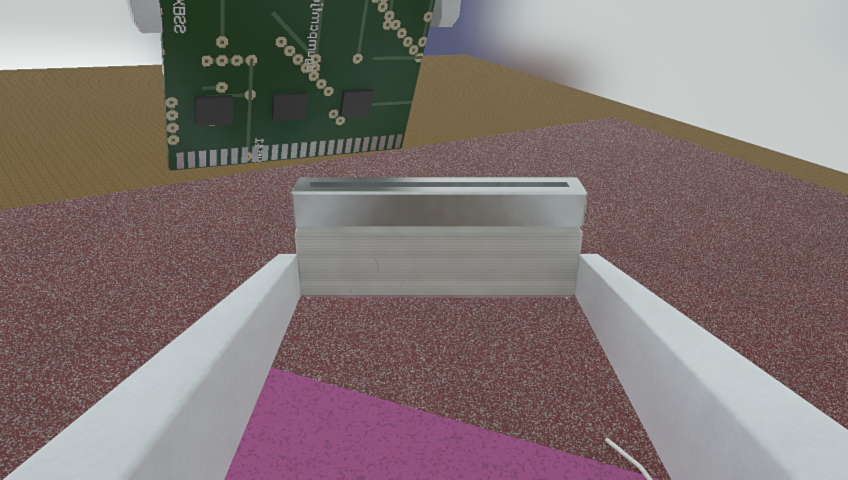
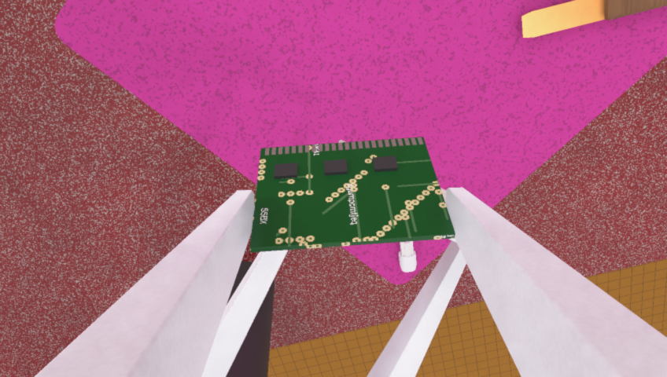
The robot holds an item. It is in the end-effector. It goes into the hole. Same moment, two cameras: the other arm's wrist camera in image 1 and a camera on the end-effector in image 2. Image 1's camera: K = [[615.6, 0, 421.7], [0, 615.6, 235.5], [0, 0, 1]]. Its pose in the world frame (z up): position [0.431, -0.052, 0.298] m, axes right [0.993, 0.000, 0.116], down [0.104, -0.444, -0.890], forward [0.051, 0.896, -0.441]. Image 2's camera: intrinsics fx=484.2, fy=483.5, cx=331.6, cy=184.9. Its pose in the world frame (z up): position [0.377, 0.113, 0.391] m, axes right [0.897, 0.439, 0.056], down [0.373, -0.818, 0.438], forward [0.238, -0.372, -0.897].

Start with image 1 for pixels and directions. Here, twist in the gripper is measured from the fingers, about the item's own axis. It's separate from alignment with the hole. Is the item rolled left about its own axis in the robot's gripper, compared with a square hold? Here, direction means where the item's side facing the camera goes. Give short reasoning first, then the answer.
Across its leading end, its midline runs from [171, 168] to [398, 147]
Square in the fingers, that would run from [170, 166] to [399, 149]
So it's rolled about 2° right
=> No
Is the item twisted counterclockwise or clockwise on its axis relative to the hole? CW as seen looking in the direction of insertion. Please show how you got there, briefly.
Across its leading end, its midline runs from [171, 168] to [398, 147]
Matched to the hole, that would run from [175, 133] to [409, 179]
So it's rolled about 29° counterclockwise
=> Counterclockwise
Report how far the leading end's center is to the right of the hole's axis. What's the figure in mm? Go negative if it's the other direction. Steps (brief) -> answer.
Leading end at [294, 157], hole at [438, 184]
Gap along the axis ≈ 2.1 mm
Pushed straight in, it lands at [295, 166]
Its miss has a component of 141.8 px left
Scale that way ≈ 4.99 px/mm
Offset = 141.8 / 4.99 = 28.4 mm
=> -28.4
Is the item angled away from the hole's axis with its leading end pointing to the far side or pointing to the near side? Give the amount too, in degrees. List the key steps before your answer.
If it were straight, the item would be seen about 72° from end-on
It's seen about 56° from end-on
Its back end leans 72 - 56 = 16° to the near side, so its leading end points to the far side
=> Far side, 16°
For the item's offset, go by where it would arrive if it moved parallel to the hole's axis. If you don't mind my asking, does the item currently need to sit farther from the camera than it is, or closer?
closer
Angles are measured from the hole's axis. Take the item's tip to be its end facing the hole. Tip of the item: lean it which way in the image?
Right
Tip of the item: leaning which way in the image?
Left
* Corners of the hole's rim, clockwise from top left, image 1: [310, 182], [567, 182], [569, 186], [307, 186]
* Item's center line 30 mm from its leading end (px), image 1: [309, 15]
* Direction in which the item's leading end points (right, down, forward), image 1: [-0.21, 0.75, 0.62]
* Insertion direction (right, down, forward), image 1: [0.00, 0.90, 0.44]
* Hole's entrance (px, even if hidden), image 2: [409, 208]
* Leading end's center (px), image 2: [342, 144]
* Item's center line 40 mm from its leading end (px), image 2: [352, 240]
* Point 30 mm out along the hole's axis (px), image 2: [421, 256]
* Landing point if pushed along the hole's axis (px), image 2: [342, 142]
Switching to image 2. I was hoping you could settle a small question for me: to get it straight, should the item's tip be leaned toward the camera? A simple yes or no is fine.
No
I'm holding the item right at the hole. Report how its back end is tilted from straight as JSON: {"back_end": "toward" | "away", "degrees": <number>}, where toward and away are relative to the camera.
{"back_end": "away", "degrees": 18}
